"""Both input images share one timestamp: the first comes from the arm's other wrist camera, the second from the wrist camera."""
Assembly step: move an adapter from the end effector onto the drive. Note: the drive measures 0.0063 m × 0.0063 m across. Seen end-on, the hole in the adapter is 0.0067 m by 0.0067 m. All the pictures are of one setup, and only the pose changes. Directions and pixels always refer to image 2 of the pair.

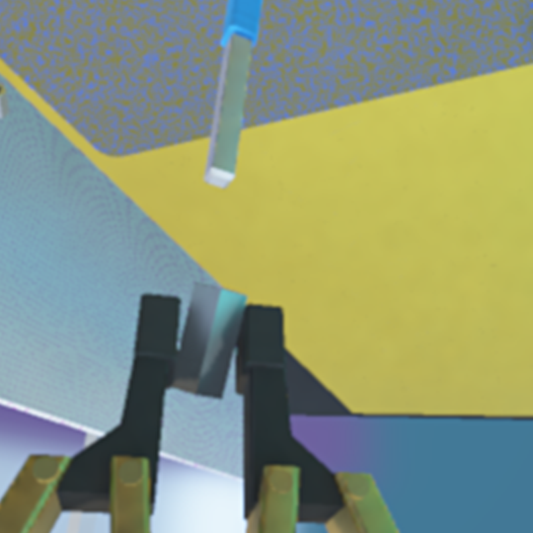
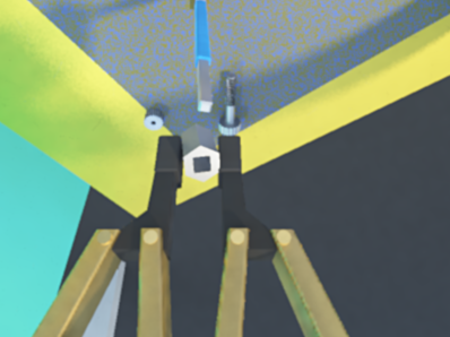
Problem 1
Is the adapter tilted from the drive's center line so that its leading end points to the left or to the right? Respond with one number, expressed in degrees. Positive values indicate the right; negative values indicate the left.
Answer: -5
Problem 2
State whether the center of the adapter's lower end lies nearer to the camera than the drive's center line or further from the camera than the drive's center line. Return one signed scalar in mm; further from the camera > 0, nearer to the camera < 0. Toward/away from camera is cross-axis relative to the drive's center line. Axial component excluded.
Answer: -3.3
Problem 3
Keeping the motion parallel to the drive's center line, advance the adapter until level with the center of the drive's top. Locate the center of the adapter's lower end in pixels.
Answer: (196, 102)
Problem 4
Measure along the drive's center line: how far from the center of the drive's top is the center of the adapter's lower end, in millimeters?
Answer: 28.0 mm

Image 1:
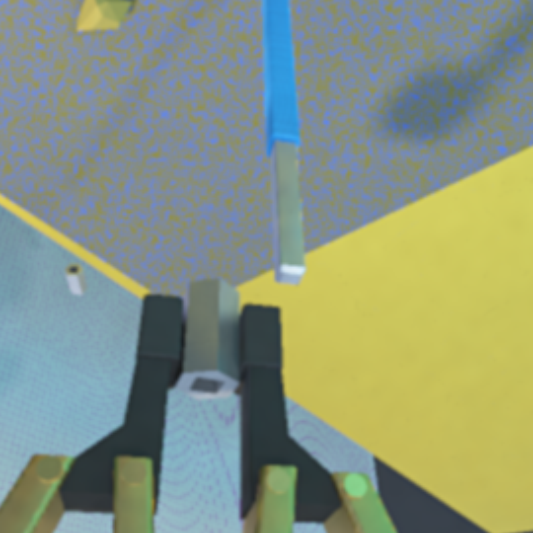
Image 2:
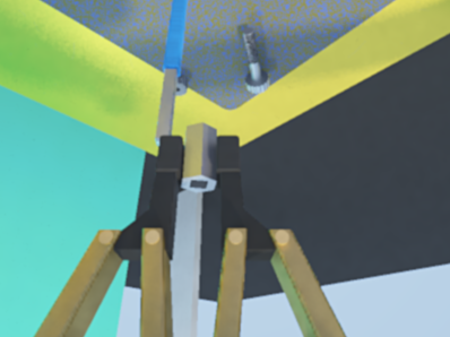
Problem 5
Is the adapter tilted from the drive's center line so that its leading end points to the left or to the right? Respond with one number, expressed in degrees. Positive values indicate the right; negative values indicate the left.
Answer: 0
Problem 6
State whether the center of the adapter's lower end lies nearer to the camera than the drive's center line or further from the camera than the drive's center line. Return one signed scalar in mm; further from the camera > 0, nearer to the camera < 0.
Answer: -12.0
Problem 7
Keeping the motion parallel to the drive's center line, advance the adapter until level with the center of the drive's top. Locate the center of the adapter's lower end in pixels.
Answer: (201, 131)
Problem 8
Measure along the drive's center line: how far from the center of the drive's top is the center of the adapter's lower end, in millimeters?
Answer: 0.1 mm

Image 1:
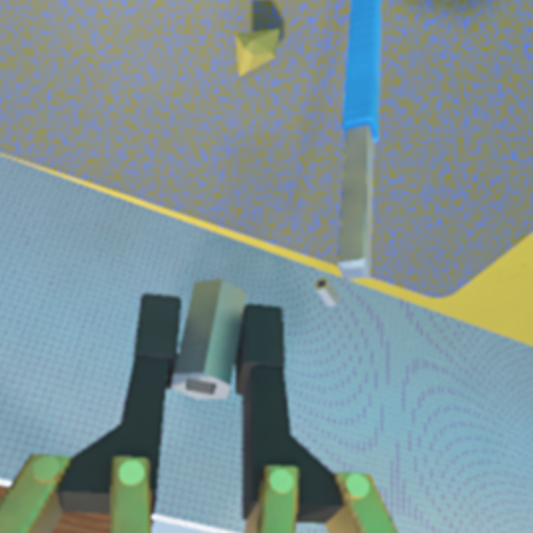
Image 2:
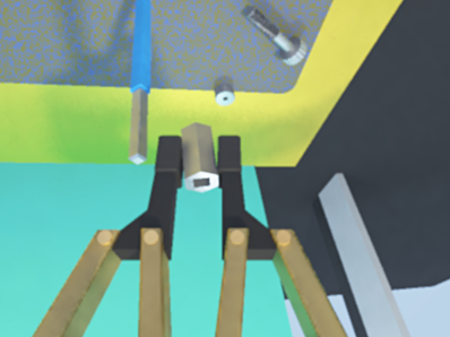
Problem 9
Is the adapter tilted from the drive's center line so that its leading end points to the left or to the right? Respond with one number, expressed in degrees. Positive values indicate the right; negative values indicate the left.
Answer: 0
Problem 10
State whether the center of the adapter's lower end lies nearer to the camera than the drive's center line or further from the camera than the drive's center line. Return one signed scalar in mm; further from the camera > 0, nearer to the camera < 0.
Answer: -21.0
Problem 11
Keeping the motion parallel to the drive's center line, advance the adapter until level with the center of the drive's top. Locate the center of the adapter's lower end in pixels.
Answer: (196, 130)
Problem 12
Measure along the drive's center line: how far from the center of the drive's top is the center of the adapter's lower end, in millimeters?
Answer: 1.4 mm

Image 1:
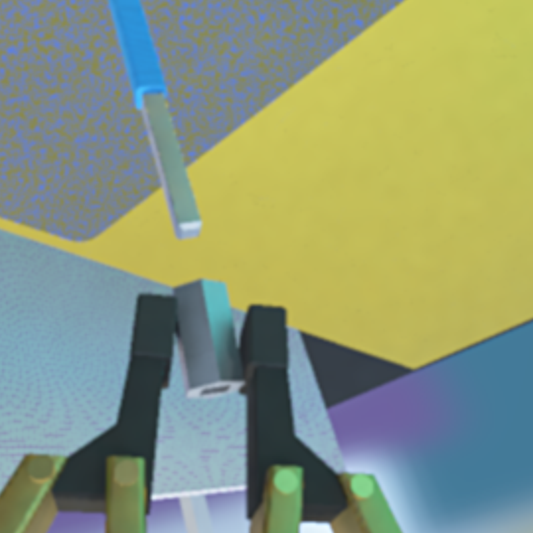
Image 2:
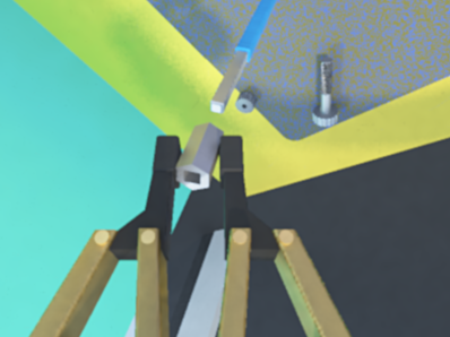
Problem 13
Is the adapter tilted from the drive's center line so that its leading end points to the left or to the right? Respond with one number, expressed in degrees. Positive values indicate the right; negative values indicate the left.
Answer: -2
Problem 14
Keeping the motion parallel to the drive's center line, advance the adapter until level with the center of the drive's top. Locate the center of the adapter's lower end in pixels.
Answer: (220, 110)
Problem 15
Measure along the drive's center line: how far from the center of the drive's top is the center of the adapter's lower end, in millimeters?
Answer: 16.8 mm

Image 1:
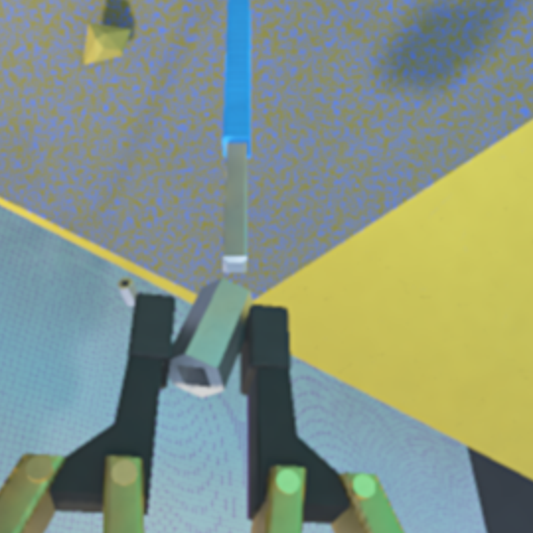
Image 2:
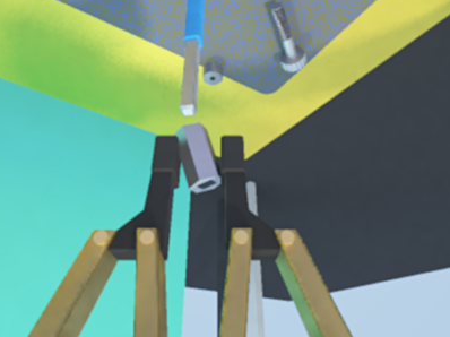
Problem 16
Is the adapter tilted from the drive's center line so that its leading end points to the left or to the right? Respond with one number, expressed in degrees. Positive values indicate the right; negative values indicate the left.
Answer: -19
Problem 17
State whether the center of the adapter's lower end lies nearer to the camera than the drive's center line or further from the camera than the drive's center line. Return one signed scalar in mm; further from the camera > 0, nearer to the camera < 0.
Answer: 0.2
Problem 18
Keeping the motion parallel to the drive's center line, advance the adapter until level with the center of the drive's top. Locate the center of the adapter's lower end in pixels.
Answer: (191, 112)
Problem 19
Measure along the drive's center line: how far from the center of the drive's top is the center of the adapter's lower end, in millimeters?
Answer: 10.7 mm

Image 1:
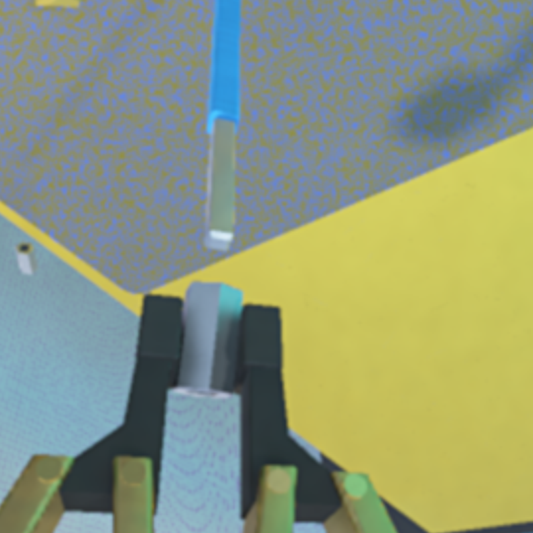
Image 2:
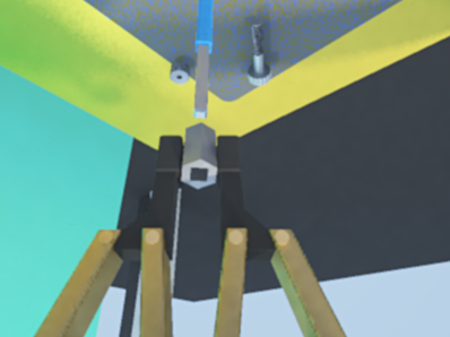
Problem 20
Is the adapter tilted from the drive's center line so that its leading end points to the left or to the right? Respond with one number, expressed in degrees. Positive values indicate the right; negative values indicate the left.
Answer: -1
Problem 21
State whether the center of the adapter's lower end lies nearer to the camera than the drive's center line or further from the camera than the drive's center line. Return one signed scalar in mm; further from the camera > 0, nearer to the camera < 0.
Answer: -2.0
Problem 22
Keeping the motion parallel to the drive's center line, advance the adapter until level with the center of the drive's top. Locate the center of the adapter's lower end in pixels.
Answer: (201, 112)
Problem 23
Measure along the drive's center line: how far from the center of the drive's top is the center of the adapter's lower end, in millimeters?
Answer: 13.3 mm
